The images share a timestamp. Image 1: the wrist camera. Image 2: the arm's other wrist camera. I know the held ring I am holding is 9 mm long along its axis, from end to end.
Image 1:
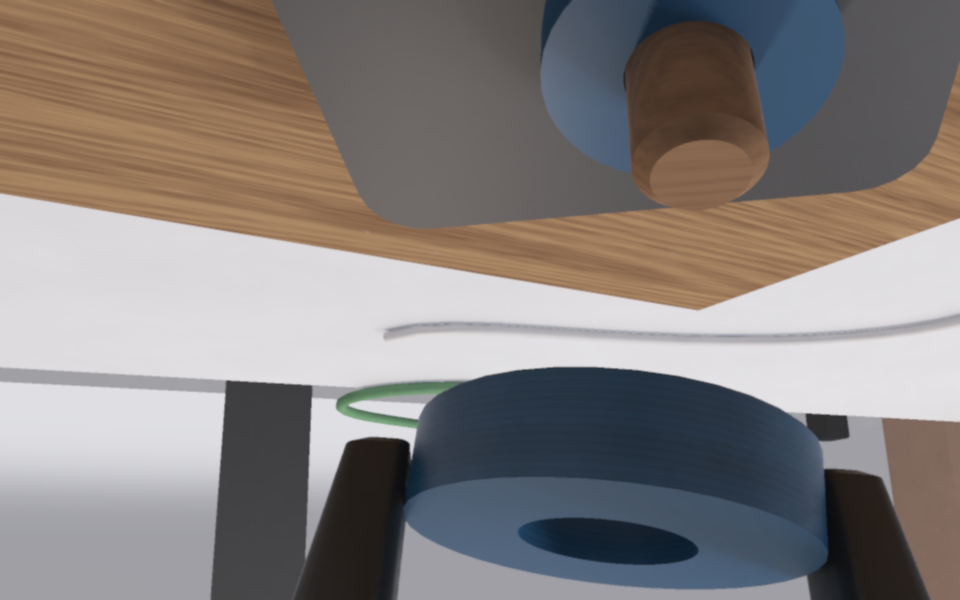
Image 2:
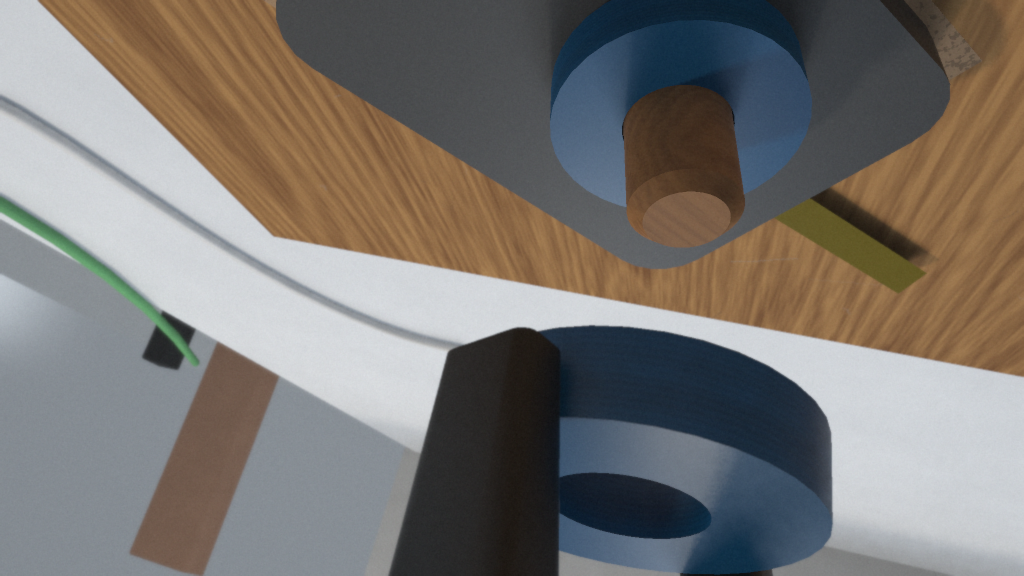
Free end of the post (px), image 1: (700, 176)
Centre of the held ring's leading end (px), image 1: (612, 447)
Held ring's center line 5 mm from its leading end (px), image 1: (609, 500)
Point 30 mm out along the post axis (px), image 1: (730, 414)
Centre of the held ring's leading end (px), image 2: (636, 423)
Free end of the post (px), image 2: (686, 220)
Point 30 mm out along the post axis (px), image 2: (705, 432)
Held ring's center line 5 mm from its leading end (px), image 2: (630, 470)
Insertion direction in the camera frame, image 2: [0.05, -0.81, 0.58]
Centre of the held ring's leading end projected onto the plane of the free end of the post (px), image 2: (627, 182)
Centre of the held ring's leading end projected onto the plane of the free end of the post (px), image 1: (603, 187)

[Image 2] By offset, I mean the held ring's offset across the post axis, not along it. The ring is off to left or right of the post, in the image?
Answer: Left

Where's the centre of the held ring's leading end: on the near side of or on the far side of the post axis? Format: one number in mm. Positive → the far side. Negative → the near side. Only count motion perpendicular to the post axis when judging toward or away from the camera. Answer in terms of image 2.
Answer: -8

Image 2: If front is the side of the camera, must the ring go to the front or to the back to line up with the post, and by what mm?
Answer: To the back, 8 mm.

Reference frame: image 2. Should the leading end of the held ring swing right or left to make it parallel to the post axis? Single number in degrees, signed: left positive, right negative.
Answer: +9

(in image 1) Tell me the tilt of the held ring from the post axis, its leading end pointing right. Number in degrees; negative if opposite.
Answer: +6

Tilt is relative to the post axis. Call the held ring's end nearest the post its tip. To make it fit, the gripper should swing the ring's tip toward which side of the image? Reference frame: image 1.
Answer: Left

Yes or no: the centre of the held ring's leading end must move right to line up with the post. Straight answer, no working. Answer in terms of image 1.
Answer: Yes

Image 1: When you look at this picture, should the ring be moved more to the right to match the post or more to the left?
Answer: right
